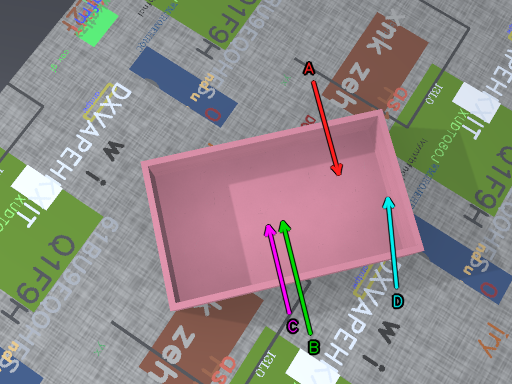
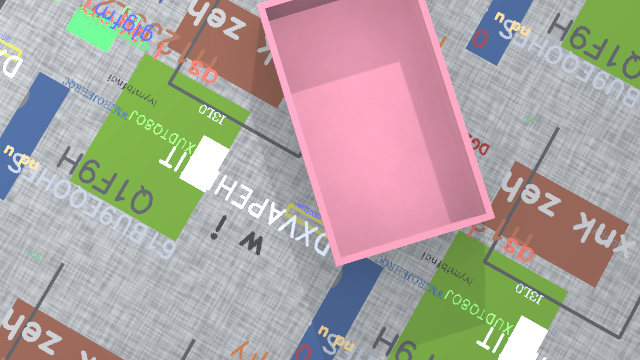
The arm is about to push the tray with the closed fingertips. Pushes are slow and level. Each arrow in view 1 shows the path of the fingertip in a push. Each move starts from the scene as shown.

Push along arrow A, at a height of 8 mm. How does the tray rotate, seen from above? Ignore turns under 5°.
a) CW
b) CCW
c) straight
a

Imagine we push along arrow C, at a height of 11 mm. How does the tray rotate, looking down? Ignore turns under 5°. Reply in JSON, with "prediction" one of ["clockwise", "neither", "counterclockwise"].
{"prediction": "clockwise"}
